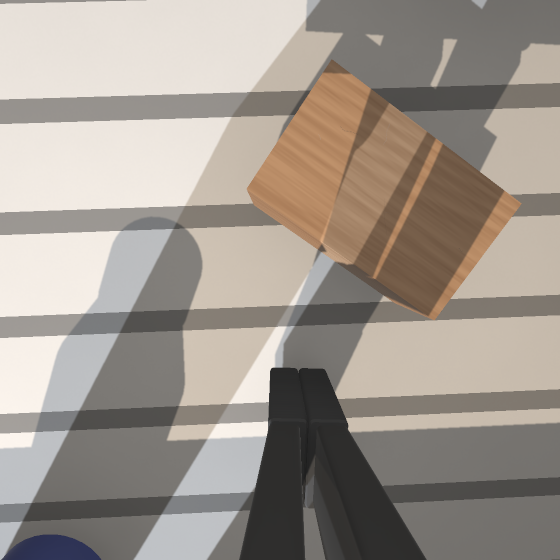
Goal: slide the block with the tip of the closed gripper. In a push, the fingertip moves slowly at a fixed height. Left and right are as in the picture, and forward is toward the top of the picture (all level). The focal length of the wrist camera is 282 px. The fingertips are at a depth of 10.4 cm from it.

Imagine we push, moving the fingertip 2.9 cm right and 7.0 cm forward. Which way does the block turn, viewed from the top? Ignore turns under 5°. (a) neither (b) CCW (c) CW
b
